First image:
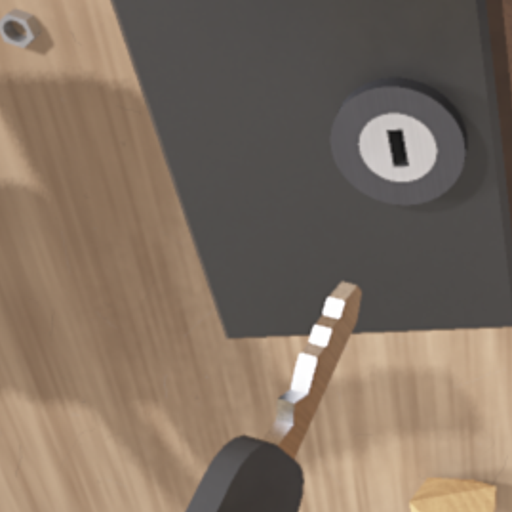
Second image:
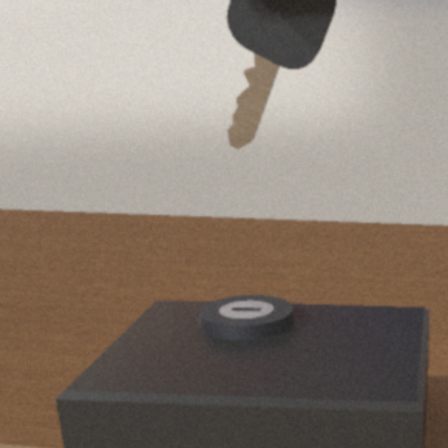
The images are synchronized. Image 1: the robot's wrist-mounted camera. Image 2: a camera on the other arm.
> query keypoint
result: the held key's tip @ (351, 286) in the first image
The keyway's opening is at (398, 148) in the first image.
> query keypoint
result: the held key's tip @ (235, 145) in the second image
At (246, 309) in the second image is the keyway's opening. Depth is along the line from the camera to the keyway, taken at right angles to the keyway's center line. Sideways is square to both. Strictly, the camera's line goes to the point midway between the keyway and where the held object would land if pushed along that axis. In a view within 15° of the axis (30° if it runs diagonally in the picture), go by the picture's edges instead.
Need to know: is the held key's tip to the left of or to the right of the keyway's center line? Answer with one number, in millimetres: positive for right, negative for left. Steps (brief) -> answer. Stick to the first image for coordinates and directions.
Tip at (351, 286), keyway at (398, 148)
Gap along the axis ≈ 36.3 mm
Pushed straight in, it lands at (402, 146)
Its miss has a component of 3.7 px right
Scale that way ≈ 6.44 px/mm
Offset = 3.7 / 6.44 = 0.6 mm
Answer: 0.6

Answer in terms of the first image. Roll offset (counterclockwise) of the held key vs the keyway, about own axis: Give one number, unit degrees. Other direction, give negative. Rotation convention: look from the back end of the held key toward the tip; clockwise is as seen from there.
-3

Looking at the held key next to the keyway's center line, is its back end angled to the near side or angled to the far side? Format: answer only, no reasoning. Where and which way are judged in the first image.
Far side

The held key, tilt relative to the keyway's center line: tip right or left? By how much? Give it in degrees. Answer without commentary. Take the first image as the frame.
Right, 5°

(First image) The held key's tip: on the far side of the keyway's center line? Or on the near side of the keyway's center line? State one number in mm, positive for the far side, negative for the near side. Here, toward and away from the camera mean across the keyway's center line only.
-0.6
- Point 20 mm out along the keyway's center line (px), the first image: (372, 217)
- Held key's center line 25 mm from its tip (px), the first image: (259, 486)
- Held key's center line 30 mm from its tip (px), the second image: (280, 12)
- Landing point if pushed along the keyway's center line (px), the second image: (246, 308)
